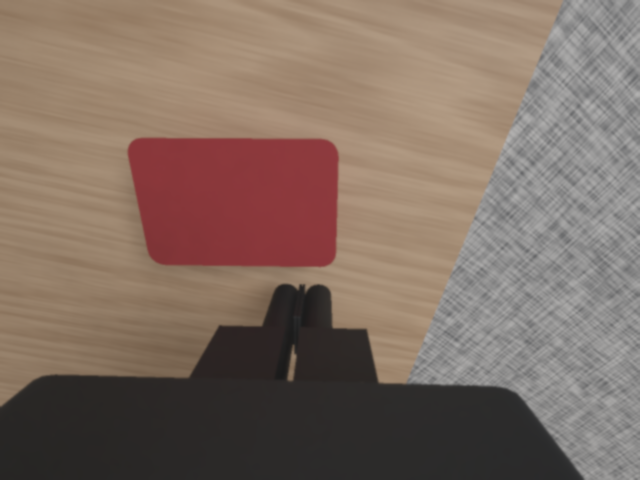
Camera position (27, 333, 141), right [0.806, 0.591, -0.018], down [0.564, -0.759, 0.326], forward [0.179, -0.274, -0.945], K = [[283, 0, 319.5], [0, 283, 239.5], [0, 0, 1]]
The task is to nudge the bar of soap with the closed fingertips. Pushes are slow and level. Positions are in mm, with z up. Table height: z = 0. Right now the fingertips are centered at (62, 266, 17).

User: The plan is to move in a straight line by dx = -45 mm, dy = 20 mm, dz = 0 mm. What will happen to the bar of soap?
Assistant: It slides along with almost no turn.

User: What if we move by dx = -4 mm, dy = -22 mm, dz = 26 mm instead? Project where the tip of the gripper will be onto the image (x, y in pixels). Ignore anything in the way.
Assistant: (261, 363)

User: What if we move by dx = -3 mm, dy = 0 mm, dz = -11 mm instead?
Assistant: (300, 286)

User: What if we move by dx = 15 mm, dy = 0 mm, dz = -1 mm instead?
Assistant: (325, 314)

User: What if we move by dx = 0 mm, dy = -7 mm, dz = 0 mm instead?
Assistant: (294, 309)

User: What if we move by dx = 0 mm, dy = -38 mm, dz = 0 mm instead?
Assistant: (261, 349)

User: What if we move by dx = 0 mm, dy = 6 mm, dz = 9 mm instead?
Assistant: (308, 300)

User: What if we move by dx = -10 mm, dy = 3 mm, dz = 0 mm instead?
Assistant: (288, 285)
